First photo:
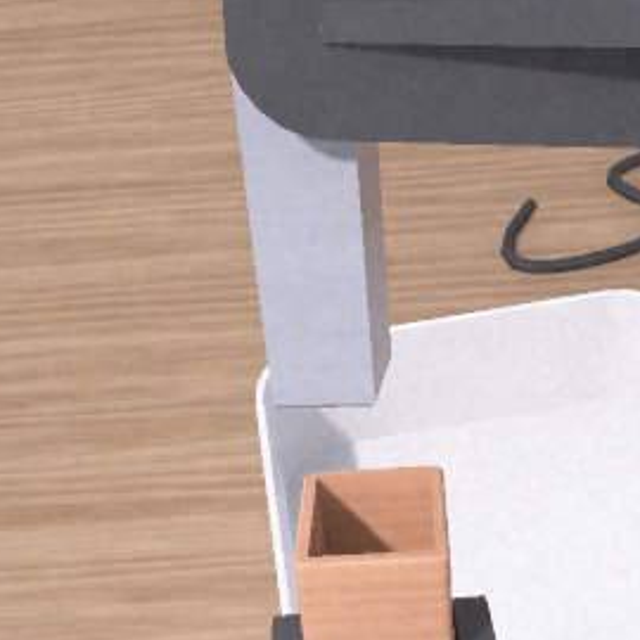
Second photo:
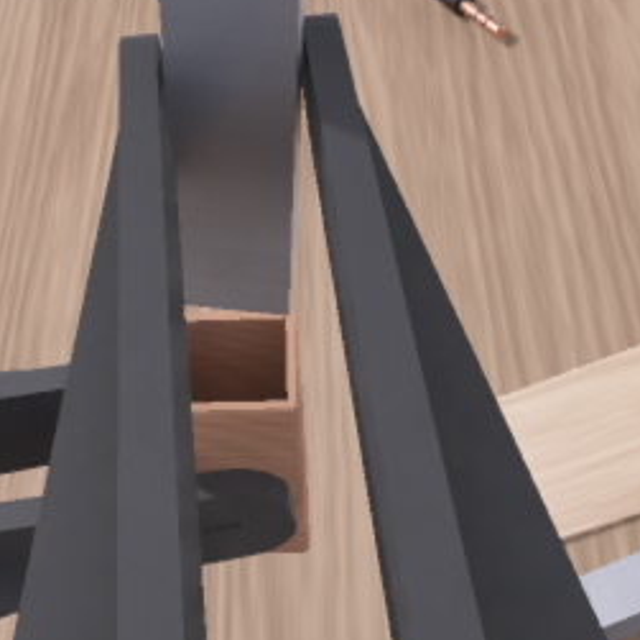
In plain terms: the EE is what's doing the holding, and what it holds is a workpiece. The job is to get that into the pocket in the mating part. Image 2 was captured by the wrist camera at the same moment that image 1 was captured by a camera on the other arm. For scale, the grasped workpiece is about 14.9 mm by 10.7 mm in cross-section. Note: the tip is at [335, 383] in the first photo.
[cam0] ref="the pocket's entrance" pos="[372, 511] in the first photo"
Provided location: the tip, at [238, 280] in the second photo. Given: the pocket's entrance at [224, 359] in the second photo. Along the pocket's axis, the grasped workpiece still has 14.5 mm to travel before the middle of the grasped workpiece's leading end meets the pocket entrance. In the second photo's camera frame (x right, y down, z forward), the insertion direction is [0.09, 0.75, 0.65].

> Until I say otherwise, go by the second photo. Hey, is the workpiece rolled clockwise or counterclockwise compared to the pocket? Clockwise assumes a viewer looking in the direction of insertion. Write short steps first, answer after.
Across its tip, its midline runs from [188, 275] to [289, 285]
Matched to the pocket, that would run from [188, 279] to [289, 280]
So it's rolled about 6° clockwise
=> Clockwise
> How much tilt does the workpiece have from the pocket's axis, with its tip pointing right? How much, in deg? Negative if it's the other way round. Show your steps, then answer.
Tip at [238, 280]
30 mm back along its center line: [236, 127]
If it were straight, that would be at [220, 127]
The difference has a component of 16.2 px right
At about 8.22 px/mm, that's 16.2 / 8.22 = 2.0 mm
Its back end leans asin(2.0 / 30) = 4° that way, so its tip points left
=> -4
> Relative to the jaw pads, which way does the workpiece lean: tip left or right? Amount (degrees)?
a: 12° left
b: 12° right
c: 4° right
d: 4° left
d
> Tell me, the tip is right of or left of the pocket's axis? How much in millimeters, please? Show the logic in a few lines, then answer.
Tip at [238, 280], pocket at [224, 359]
Gap along the axis ≈ 14.5 mm
Pushed straight in, it lands at [246, 341]
Its miss has a component of 23.8 px right
Scale that way ≈ 6.88 px/mm
Offset = 23.8 / 6.88 = 3.5 mm
=> Right, 3.5 mm
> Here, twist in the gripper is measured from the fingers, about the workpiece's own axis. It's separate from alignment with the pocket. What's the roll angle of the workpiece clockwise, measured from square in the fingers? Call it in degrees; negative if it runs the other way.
+12
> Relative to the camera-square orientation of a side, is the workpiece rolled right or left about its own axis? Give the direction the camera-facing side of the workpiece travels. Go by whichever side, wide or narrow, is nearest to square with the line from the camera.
Left
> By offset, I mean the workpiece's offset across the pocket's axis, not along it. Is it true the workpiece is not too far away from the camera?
No
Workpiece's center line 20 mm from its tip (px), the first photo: [317, 190]
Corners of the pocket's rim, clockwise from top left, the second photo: [165, 321], [285, 318], [287, 400], [159, 403]
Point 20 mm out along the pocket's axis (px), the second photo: [212, 273]
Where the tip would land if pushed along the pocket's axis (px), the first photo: [346, 499]
